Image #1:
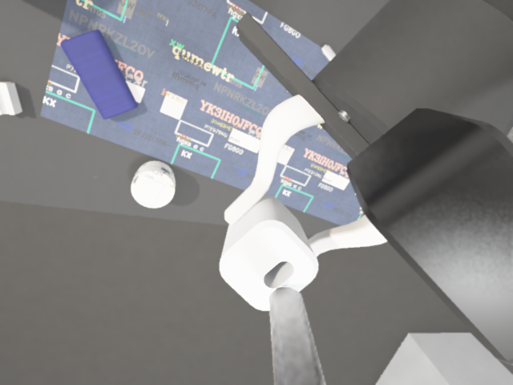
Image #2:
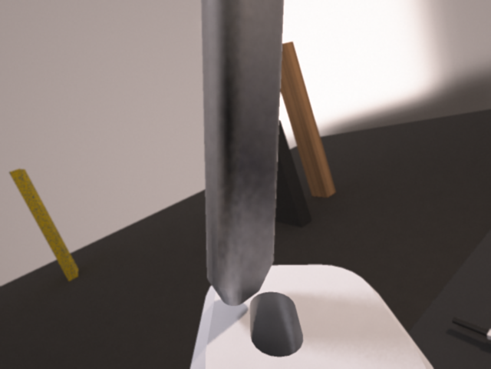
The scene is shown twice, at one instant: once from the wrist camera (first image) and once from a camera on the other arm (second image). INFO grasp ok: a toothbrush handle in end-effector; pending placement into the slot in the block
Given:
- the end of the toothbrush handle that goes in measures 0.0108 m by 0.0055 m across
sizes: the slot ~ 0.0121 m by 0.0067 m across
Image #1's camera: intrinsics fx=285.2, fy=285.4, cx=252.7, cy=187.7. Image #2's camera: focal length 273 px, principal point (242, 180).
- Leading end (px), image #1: (284, 291)
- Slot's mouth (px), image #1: (278, 274)
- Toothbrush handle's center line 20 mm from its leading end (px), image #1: (291, 331)
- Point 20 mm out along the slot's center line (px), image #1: (285, 311)
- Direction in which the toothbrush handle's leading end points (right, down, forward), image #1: [0.02, -0.19, 0.98]
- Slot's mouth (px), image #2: (274, 319)
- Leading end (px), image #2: (241, 292)
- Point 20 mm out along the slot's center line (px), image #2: (275, 177)
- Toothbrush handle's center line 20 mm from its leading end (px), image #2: (243, 151)
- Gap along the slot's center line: 3.0 mm
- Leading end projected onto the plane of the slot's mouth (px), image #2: (242, 310)
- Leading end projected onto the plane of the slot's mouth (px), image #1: (283, 286)
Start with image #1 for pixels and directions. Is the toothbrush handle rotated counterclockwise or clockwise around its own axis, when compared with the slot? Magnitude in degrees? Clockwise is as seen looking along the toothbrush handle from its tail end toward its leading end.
Clockwise, 42°
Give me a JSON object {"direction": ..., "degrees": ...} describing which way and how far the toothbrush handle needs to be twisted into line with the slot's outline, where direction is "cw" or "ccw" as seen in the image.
{"direction": "ccw", "degrees": 42}
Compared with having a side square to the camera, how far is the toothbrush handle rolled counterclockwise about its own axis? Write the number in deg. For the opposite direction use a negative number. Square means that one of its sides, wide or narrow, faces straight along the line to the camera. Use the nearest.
-8
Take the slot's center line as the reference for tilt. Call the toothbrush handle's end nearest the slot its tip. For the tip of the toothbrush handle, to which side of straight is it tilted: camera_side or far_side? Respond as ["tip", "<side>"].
["tip", "far_side"]
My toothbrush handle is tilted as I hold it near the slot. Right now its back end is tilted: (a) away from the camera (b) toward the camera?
b
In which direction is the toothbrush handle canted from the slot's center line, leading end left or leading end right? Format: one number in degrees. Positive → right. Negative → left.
+1
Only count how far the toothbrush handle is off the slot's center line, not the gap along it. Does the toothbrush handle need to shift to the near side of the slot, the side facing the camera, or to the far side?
near
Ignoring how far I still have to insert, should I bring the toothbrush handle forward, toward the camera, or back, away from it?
I should bring it forward.
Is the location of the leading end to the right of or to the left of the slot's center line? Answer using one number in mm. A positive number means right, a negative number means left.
+0.9
